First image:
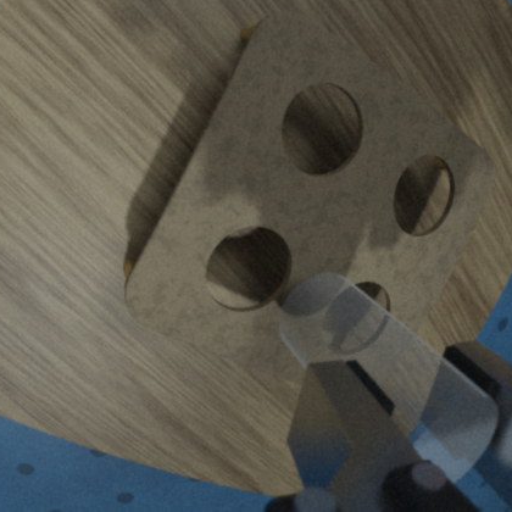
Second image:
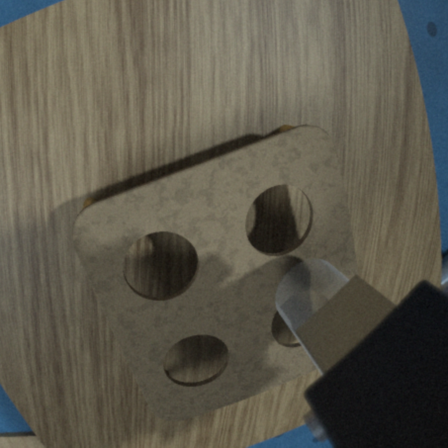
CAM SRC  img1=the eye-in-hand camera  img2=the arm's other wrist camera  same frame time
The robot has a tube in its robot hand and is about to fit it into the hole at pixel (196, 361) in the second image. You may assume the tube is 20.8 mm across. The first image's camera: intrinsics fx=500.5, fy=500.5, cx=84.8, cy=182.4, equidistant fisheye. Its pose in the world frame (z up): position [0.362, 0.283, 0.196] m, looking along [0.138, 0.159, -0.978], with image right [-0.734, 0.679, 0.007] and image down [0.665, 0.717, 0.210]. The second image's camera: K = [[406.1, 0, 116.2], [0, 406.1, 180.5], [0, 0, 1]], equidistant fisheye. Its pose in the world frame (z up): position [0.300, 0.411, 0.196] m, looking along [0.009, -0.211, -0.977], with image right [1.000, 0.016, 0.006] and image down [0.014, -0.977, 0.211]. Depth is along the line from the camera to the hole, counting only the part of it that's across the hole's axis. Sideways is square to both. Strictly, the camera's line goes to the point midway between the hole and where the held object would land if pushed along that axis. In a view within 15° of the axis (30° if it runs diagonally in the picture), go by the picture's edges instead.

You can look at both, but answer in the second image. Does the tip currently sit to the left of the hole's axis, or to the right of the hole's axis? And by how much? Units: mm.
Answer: Right, 40.1 mm

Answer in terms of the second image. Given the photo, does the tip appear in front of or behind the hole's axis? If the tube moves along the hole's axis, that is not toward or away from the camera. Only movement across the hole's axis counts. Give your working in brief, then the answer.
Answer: The second image: tip at (306, 290), hole at (196, 361)
The first image: tip at (316, 311), hole at (324, 130)
Let g be the gap along the axis, d the offset away from the second image's camera, and s the offset to the right in the second image
s ≈ 40.1 mm
In the second image it looks -9.0 mm out along the axis: 0.64 g + 0.75 d - 0.18 s = -9.0
In the first image it looks 10.2 mm out along the axis: 0.47 g - 0.88 d - 0.07 s = 10.2
Solving: g = 8.9 mm, d = -10.0 mm
Final answer: In front

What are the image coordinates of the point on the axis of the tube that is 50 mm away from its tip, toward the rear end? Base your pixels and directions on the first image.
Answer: (440, 442)

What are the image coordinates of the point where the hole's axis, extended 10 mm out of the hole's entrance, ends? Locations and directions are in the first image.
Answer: (344, 135)

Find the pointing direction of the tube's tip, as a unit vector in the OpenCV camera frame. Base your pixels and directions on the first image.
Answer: [-0.03, -0.21, 0.98]

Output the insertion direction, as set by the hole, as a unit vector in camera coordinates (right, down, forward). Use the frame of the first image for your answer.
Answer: [-0.01, -0.21, 0.98]

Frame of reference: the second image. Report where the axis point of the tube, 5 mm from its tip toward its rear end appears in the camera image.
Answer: (313, 298)

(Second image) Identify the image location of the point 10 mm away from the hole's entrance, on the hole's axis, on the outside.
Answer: (202, 381)

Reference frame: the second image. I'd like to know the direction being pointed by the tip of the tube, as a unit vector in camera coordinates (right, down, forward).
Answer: [0.01, -0.20, 0.98]

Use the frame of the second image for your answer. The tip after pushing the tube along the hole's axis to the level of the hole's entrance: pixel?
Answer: (294, 277)

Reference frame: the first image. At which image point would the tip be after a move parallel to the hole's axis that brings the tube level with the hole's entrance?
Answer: (302, 296)

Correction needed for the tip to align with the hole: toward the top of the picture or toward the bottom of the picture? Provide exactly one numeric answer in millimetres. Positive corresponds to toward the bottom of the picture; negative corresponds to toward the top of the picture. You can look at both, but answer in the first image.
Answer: -36.4

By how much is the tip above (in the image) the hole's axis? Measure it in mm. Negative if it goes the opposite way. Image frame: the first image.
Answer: -36.4
